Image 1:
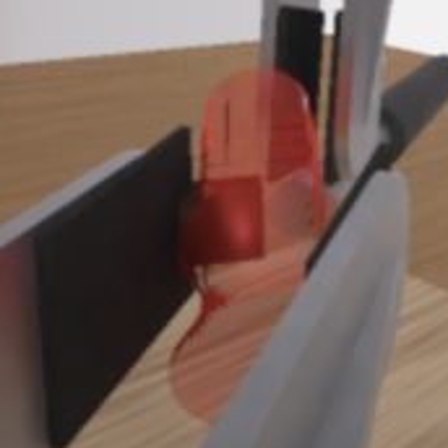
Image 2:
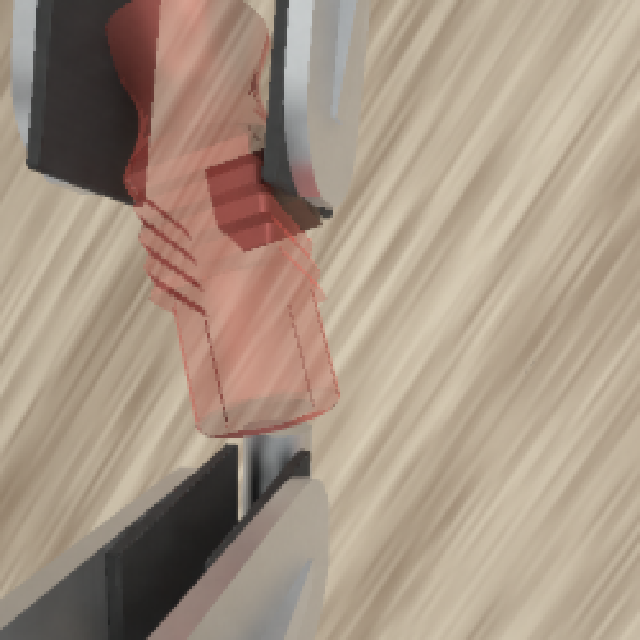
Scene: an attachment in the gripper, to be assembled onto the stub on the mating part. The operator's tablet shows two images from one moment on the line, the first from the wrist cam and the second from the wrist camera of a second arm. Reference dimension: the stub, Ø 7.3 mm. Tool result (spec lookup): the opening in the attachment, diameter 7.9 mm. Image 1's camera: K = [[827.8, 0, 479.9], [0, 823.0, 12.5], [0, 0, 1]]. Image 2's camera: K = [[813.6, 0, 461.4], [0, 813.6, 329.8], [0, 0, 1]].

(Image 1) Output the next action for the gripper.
Swing the attachment's tail end 20° left and 24° up in the image, pivoting on its leading end. Move the attachment 3.0 mm right and 14.7 mm down in the image. Then guide it straight on.
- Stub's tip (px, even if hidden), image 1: (293, 209)
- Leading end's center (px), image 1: (257, 109)
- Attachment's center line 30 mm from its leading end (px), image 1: (266, 274)
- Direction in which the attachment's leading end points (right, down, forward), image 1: [-0.26, -0.45, 0.85]
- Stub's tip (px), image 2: (278, 427)
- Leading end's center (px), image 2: (271, 415)
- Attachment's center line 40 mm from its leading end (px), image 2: (189, 56)
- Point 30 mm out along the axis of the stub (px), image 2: (285, 147)
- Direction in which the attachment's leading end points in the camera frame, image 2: [0.28, 0.91, -0.30]
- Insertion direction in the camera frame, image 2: [-0.06, 0.99, 0.13]
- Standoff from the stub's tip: 5.1 mm
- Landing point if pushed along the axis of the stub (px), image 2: (269, 469)
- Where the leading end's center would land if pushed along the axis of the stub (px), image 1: (270, 103)
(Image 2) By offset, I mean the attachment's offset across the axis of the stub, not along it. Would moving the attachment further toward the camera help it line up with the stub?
No
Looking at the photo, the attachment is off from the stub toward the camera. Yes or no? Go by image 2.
Yes
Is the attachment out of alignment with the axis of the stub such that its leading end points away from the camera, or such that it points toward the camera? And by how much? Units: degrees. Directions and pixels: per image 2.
Toward, 29°
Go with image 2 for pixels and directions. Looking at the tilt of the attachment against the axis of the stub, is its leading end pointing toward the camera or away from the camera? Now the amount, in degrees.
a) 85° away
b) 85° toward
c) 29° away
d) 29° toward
d
